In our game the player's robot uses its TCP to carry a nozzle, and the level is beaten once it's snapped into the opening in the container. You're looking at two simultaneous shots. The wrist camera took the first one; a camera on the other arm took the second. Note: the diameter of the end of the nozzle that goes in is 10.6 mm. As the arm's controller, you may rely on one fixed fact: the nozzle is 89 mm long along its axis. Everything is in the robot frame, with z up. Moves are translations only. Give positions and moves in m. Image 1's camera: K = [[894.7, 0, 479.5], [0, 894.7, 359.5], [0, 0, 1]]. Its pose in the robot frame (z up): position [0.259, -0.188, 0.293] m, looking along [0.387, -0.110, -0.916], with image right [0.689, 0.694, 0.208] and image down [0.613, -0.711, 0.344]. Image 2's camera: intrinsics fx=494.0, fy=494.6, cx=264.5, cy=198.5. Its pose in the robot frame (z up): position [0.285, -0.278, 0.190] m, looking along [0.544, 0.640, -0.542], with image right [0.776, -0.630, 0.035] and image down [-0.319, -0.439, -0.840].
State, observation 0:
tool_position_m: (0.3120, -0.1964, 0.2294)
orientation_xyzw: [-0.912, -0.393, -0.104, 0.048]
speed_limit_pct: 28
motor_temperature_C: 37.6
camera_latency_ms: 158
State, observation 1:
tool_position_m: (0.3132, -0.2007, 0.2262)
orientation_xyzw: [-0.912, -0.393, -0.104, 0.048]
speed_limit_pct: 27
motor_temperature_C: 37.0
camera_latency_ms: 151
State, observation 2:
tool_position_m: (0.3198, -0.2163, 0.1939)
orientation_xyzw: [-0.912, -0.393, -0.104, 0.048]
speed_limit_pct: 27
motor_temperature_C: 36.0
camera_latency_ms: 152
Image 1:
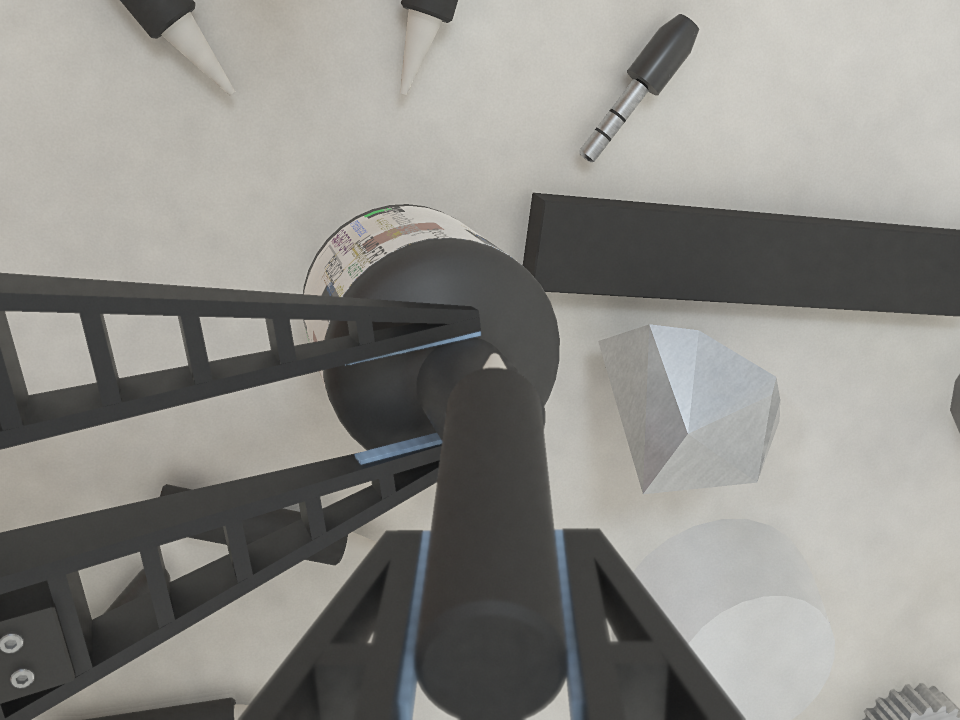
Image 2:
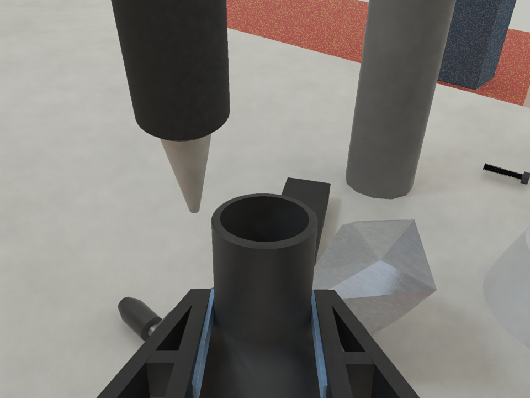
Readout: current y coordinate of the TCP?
-0.2163
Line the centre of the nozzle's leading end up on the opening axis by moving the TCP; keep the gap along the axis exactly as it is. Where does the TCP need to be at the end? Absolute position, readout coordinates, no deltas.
(0.3304, -0.2262, 0.1942)
